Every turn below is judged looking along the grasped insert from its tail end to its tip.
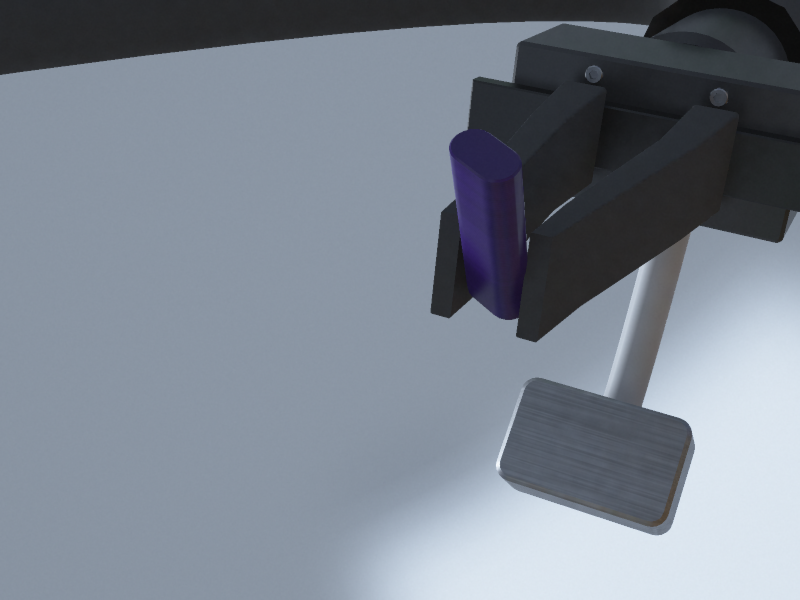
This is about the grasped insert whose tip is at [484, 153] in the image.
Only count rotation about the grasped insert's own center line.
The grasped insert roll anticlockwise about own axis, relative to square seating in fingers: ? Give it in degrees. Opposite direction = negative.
26
